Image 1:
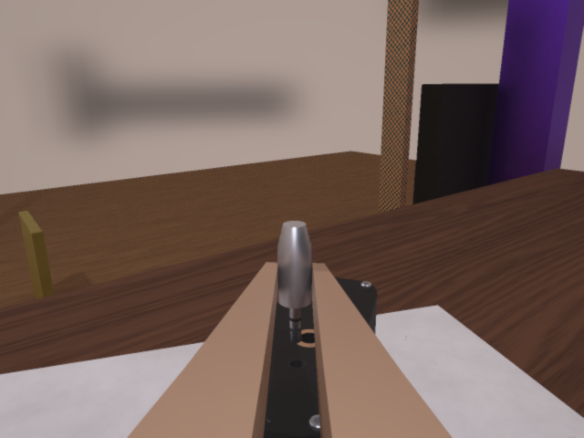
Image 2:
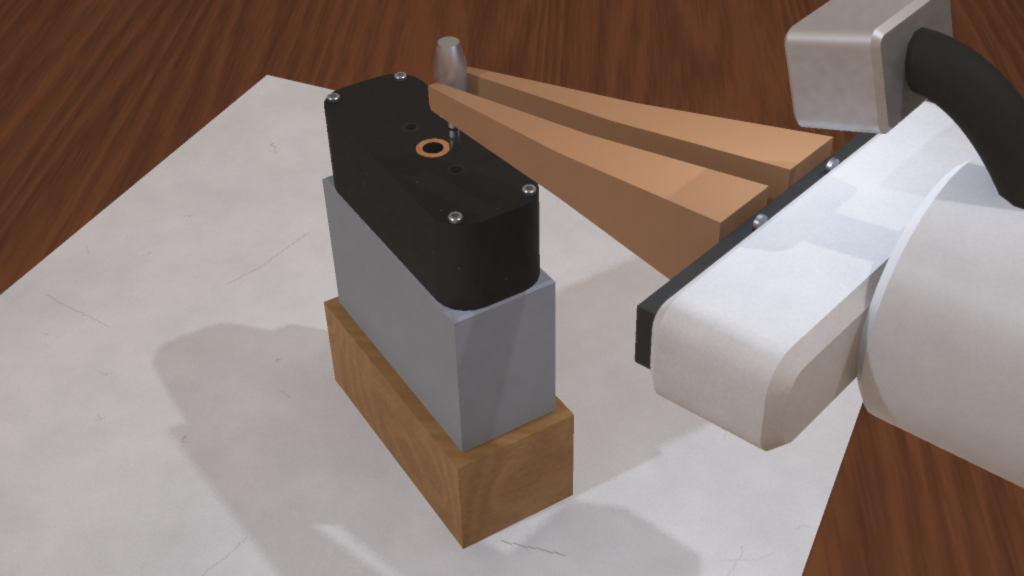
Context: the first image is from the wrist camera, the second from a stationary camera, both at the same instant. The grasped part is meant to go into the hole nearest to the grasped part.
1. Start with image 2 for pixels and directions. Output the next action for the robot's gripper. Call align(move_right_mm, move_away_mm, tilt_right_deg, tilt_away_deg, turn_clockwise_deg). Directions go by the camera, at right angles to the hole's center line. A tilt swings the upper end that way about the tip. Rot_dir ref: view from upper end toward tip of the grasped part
align(0.1, 0.1, 0, 0, 0)
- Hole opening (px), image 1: (296, 363)
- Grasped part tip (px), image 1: (295, 341)
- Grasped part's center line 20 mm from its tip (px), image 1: (295, 281)
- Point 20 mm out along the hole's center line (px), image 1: (295, 306)
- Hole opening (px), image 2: (456, 169)
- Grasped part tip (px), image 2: (454, 148)
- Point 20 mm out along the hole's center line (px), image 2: (453, 116)
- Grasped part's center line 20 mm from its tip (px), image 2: (451, 94)
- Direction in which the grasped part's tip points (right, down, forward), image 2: [0.02, 0.78, 0.63]
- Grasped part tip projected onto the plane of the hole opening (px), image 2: (456, 170)
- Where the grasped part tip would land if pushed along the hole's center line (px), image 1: (296, 363)
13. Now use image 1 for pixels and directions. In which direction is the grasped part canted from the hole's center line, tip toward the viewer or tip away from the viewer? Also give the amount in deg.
0°
